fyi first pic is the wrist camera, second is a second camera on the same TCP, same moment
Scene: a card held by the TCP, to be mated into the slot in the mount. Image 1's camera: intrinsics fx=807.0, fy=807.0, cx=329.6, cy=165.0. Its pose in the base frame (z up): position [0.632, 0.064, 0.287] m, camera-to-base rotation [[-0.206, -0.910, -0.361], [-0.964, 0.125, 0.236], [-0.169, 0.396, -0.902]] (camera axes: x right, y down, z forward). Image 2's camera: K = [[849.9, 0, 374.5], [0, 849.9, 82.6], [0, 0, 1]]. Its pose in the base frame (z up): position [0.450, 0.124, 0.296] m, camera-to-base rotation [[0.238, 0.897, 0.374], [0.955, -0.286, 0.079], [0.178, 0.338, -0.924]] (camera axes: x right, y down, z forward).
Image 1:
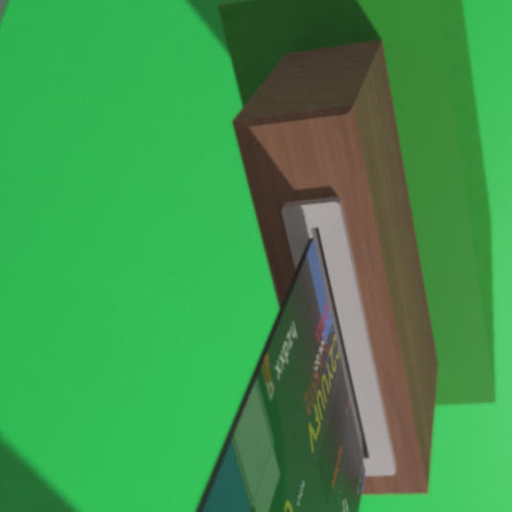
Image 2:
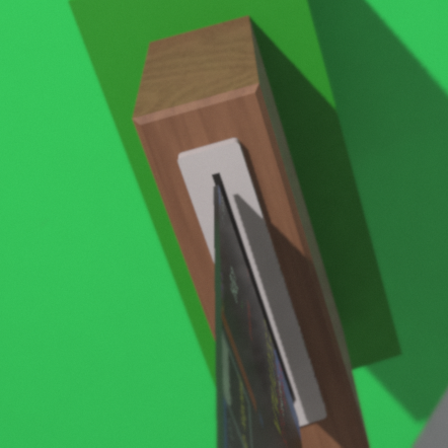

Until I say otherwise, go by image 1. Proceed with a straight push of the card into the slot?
Yes. It's lined up and straight, so push it straight in.

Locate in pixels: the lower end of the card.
(339, 361)

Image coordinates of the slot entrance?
(341, 350)

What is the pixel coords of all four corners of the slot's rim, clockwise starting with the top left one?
(311, 232), (319, 231), (368, 455), (362, 455)

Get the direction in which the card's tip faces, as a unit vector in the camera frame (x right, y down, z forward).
[0.17, -0.39, 0.91]

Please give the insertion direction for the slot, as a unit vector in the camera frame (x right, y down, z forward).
[0.17, -0.40, 0.90]

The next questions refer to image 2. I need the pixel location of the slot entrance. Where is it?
(257, 298)

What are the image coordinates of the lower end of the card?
(258, 309)

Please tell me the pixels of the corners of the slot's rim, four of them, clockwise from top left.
(212, 178), (221, 176), (297, 403), (290, 405)

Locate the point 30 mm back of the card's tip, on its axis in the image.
(269, 426)

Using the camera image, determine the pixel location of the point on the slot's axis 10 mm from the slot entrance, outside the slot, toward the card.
(260, 330)

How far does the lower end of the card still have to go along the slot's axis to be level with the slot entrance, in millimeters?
3.6 mm

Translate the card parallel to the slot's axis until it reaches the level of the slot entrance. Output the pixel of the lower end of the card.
(257, 298)

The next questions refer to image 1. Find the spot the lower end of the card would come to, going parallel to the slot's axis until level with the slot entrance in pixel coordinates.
(342, 350)
